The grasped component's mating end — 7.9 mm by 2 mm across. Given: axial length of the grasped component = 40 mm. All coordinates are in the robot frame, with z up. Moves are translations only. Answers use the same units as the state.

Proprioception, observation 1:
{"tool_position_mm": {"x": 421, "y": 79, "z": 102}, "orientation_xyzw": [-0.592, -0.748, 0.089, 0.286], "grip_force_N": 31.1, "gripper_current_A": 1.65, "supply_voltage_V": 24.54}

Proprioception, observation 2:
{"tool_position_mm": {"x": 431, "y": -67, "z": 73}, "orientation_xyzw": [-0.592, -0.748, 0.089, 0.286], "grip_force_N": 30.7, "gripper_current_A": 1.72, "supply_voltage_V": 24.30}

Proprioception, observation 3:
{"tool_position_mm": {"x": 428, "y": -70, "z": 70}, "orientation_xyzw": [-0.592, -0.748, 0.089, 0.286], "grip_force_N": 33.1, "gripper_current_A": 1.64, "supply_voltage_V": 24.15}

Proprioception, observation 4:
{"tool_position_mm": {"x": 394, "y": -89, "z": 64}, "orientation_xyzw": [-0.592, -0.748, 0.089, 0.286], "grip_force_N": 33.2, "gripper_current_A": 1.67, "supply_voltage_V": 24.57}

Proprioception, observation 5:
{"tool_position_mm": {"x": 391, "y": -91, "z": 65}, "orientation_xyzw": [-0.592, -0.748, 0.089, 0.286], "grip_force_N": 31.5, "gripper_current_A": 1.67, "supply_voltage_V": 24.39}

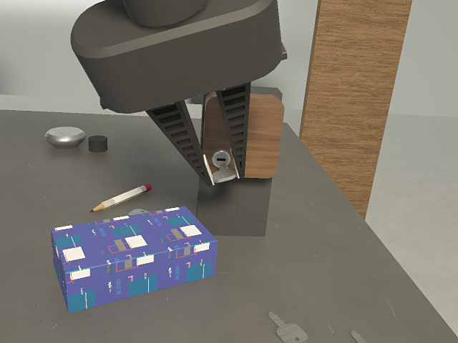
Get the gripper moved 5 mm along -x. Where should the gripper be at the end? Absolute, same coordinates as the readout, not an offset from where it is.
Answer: {"x": 386, "y": -91, "z": 65}
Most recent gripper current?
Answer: 1.67 A
